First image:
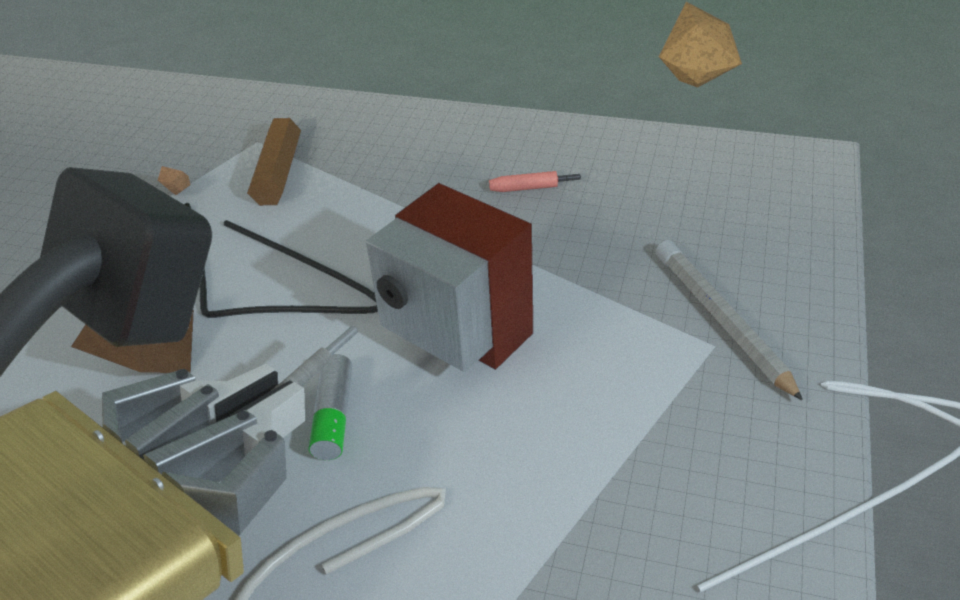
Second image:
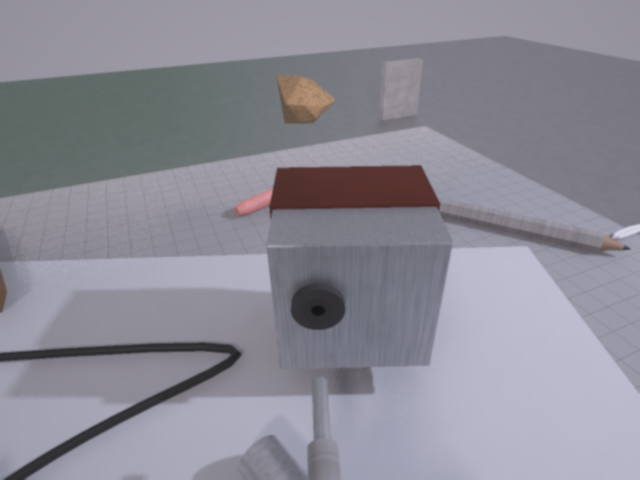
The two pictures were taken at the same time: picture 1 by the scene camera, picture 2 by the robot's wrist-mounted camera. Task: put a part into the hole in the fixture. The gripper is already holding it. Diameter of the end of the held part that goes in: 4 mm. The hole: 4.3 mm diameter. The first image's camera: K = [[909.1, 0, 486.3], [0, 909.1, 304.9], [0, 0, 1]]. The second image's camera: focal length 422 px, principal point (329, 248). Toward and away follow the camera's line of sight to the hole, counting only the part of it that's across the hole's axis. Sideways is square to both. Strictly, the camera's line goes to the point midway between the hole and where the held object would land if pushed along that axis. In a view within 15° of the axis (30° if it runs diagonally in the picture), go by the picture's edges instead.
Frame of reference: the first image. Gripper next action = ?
Shift the part 0.2 cm up in the image and 0.2 cm closer to the camera. Then push it straight in.
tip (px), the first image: (355, 328)
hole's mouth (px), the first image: (389, 293)
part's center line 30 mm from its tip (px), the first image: (305, 372)
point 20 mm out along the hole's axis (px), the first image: (357, 319)
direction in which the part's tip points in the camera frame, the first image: [0.59, -0.57, 0.57]
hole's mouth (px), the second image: (318, 310)
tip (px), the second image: (319, 380)
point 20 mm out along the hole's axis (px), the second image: (317, 364)
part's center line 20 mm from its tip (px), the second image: (323, 456)
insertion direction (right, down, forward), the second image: [-0.02, -0.57, 0.82]
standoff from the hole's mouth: 2.2 cm
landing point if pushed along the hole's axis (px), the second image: (319, 318)
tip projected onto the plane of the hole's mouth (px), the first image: (391, 299)
